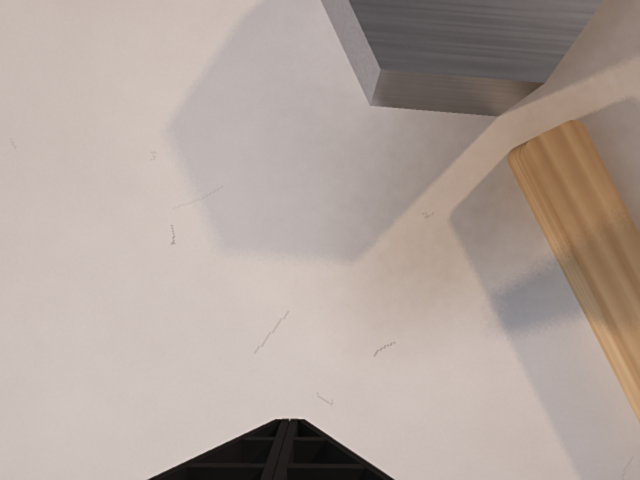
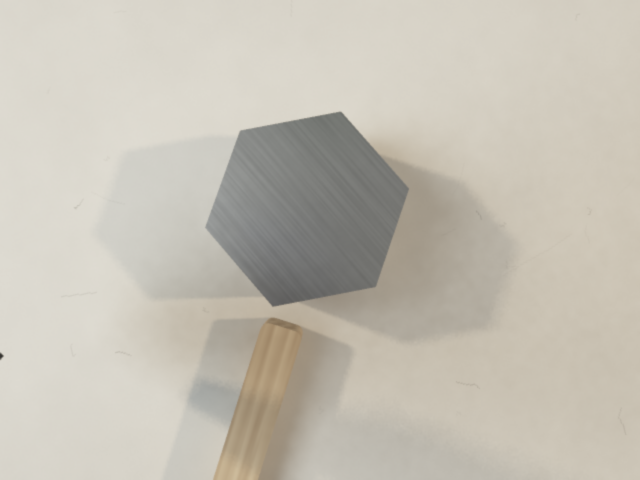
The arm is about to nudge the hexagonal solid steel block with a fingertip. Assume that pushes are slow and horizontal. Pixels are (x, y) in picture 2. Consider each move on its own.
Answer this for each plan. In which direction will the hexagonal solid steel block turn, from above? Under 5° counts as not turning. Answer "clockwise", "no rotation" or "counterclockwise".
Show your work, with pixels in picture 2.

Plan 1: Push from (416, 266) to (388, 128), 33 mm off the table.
Center of mass: (308, 213)
Looking along the push, its line passes 39 mm right of the center of mass.
Pushing on the right turns it counterclockwise.
Answer: counterclockwise

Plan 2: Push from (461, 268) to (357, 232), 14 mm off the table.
Center of mass: (308, 213)
The line of the push goes through the center of mass.
That leaves almost no lever to turn it.
Answer: no rotation

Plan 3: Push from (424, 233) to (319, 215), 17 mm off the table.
Center of mass: (308, 213)
The line of the push goes through the center of mass.
That leaves almost no lever to turn it.
Answer: no rotation

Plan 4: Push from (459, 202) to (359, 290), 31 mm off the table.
Center of mass: (308, 213)
Looking along the push, its line passes 39 mm left of the center of mass.
Pushing on the left turns it clockwise.
Answer: clockwise
